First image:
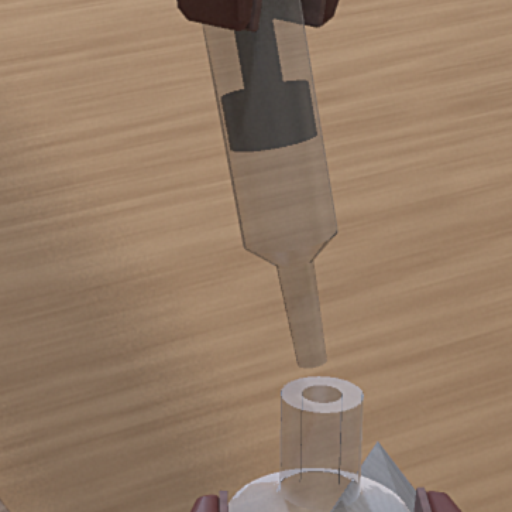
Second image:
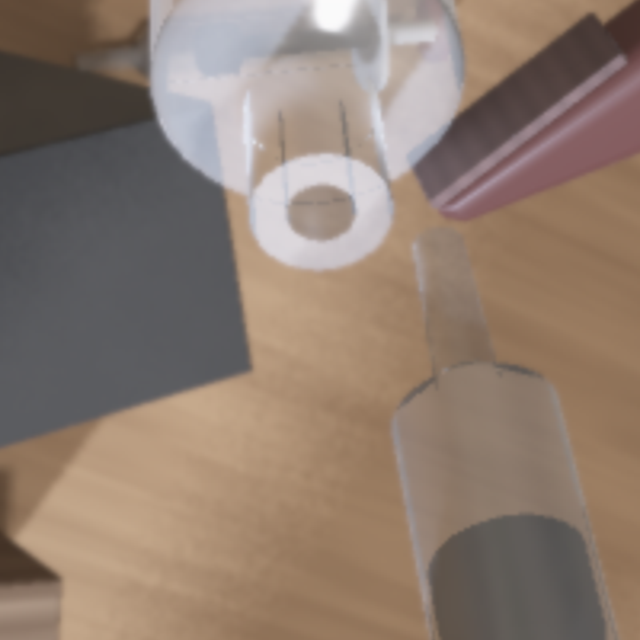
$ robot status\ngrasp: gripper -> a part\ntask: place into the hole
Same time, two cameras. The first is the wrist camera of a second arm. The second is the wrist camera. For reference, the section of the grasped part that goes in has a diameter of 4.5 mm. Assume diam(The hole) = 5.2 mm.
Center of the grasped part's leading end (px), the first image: (312, 362)
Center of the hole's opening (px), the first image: (322, 393)
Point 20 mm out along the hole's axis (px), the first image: (326, 245)
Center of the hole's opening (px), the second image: (321, 212)
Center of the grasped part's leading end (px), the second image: (438, 243)
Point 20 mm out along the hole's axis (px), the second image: (338, 392)
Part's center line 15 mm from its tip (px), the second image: (474, 410)
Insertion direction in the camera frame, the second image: [-0.07, -0.54, 0.84]
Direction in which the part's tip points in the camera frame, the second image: [-0.13, -0.68, 0.73]
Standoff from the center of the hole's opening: 7.9 mm
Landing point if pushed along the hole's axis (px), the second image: (427, 177)
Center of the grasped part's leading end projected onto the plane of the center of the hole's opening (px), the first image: (310, 423)
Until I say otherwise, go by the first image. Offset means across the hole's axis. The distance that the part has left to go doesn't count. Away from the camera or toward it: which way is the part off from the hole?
toward
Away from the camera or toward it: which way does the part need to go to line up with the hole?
away
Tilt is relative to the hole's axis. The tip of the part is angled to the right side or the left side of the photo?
It is angled to the right side.
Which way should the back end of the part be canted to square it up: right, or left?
It should be canted right.
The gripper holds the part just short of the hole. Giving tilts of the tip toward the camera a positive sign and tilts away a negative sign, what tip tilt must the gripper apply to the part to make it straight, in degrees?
-2°
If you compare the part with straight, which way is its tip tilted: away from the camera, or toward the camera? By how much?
Toward the camera, 2 degrees
